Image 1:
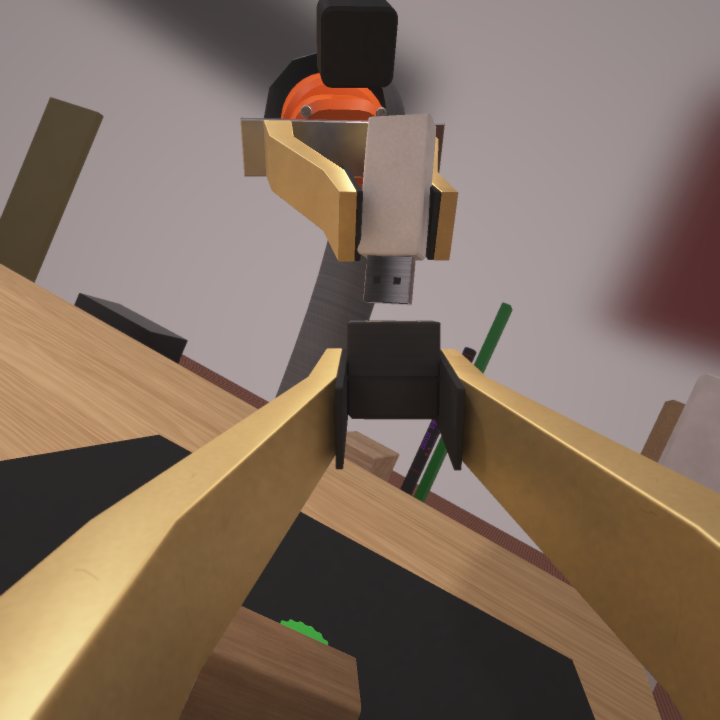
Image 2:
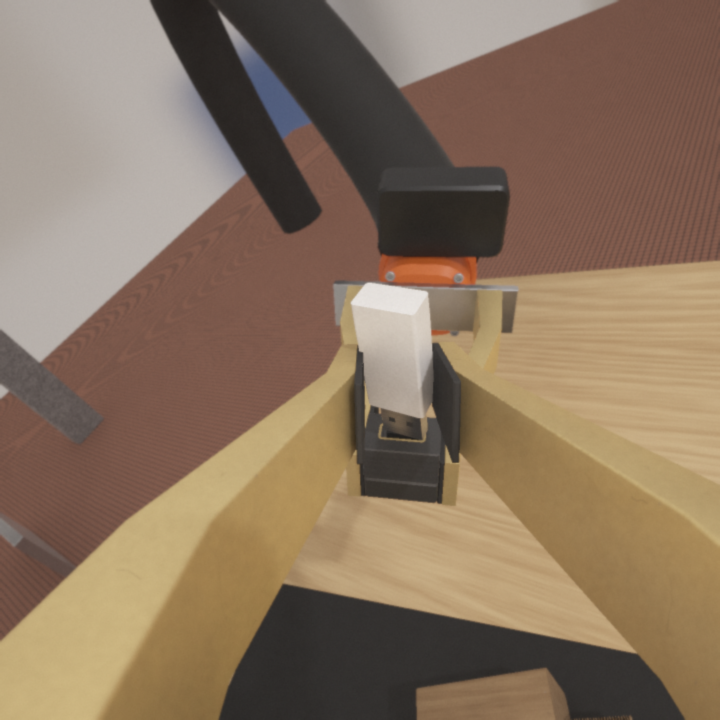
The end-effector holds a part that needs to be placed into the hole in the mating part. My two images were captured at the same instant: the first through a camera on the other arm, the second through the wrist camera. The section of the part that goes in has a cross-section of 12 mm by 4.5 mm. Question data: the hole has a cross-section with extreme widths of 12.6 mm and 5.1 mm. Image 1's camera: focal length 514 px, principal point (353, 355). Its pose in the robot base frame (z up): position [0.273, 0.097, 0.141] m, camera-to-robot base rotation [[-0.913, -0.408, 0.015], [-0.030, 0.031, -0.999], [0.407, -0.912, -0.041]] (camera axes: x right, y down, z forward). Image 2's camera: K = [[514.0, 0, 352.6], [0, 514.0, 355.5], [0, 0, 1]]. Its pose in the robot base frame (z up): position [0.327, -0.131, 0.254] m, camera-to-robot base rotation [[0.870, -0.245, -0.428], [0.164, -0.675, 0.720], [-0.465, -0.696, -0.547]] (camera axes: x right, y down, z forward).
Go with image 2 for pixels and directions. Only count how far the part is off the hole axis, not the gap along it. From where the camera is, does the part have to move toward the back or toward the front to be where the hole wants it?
back
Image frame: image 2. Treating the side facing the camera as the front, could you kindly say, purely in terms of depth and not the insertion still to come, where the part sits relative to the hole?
In front of it
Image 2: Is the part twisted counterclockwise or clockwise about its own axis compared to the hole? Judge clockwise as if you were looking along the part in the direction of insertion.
Clockwise
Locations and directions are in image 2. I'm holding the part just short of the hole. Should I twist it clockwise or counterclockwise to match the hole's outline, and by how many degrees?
Counterclockwise, 17.8 degrees.
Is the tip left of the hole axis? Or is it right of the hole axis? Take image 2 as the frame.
Right
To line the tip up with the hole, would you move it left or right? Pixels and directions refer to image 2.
Left
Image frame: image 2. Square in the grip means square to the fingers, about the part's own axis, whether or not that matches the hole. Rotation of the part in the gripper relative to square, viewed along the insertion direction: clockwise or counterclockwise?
Clockwise
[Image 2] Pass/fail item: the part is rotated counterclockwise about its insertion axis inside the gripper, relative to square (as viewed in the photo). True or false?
False
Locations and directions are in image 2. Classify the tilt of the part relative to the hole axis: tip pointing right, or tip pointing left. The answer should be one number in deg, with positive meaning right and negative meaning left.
+4.8
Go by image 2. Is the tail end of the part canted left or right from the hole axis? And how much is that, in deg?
Left, 4.8°
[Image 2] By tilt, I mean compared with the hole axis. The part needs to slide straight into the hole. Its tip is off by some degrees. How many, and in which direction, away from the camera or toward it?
2.4 degrees, away from the camera.
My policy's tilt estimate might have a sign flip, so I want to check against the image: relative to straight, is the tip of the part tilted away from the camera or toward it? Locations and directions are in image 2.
The tip is tilted away from the camera.
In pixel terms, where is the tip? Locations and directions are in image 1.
(387, 303)
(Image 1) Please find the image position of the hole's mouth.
(392, 321)
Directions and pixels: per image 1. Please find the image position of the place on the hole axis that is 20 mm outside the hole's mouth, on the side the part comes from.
(393, 241)
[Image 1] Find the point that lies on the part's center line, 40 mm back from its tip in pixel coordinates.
(400, 146)
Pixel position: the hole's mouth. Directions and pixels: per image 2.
(402, 432)
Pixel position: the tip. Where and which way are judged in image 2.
(405, 429)
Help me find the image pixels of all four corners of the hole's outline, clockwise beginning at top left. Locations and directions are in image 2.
(382, 424), (424, 428), (423, 440), (380, 437)
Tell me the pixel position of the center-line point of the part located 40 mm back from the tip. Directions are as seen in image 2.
(391, 318)
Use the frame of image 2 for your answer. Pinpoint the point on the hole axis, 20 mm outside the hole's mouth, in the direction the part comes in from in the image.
(402, 382)
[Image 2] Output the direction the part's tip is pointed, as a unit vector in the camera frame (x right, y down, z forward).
[0.15, 0.75, 0.65]
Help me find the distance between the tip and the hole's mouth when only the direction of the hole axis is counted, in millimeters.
4 mm
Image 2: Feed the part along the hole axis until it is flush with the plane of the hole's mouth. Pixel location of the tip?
(405, 440)
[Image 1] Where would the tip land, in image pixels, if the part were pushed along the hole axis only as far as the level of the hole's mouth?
(387, 320)
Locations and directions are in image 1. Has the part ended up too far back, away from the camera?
Yes
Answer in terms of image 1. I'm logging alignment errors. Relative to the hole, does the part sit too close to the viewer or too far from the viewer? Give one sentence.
It sits too far from the viewer.
